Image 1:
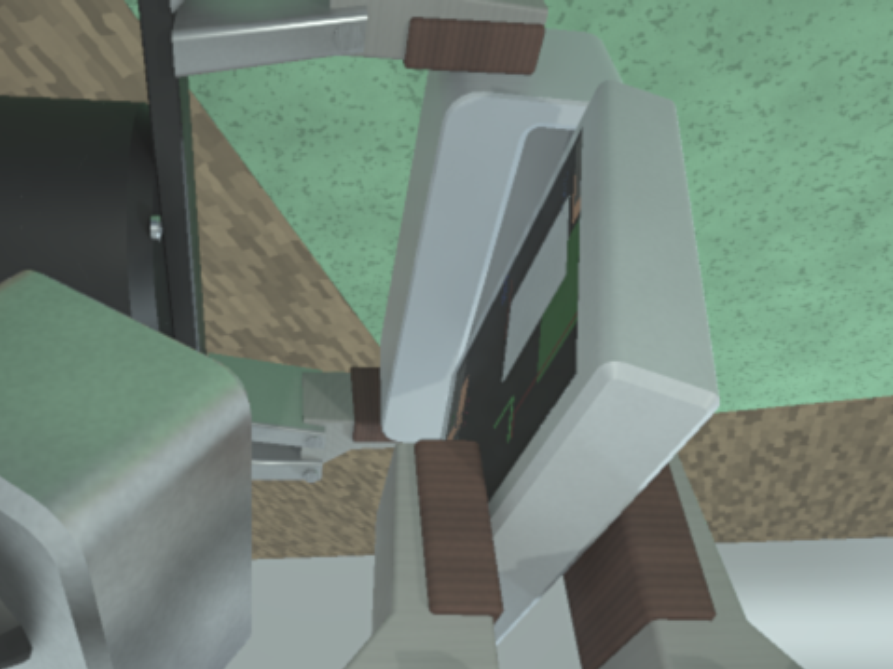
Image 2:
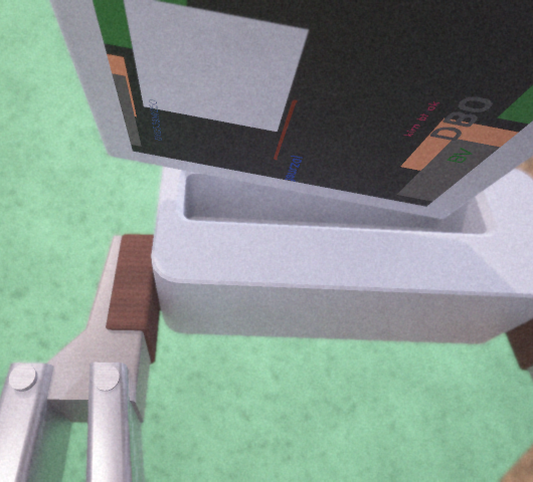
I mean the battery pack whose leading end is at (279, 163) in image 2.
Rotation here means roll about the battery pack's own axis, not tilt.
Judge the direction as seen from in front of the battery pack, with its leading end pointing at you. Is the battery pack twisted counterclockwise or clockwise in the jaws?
counterclockwise
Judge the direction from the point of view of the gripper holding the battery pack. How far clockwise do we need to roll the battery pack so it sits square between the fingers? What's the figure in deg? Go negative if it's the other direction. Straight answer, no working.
-8.3
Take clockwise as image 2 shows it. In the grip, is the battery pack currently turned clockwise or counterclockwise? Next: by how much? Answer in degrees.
clockwise, 8.3°
